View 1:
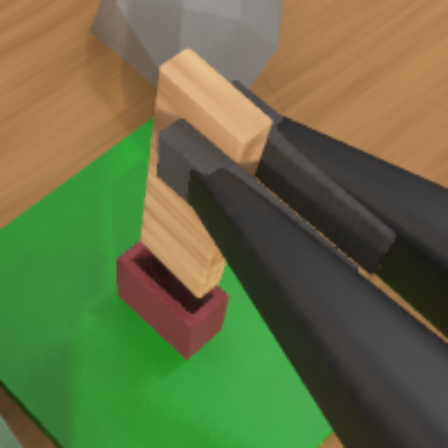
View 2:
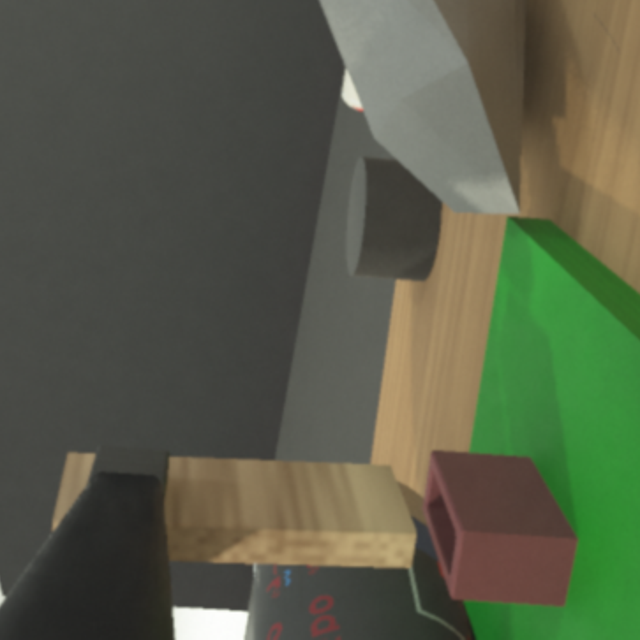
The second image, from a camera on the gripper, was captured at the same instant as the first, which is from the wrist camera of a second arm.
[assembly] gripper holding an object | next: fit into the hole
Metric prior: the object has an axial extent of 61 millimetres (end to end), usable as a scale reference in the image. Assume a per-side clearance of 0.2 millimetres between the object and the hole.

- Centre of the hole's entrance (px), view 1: (172, 276)
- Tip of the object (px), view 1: (179, 260)
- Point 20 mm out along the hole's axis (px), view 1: (176, 233)
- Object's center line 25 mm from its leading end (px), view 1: (191, 205)
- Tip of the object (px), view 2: (399, 513)
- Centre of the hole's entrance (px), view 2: (440, 519)
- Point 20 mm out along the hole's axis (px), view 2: (332, 511)
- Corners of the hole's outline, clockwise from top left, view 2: (431, 469), (456, 535), (449, 575), (426, 505)
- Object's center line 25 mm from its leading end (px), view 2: (264, 509)
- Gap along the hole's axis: 7.8 mm
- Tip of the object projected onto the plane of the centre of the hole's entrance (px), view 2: (441, 516)
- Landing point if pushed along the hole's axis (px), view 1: (177, 275)
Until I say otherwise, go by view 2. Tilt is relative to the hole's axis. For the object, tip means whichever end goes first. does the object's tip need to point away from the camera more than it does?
no
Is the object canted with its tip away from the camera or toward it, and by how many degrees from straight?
Tip away from the camera, 3°
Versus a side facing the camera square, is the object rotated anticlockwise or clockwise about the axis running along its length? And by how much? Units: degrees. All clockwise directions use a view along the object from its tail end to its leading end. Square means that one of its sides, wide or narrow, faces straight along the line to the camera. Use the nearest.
34° clockwise
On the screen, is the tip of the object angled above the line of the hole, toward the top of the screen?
Yes
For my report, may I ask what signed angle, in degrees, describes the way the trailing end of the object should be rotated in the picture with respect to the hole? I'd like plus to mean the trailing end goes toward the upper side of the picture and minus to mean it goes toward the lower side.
+2°
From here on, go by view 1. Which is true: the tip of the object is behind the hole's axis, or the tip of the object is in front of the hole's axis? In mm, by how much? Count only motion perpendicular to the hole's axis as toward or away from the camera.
0.3 mm behind
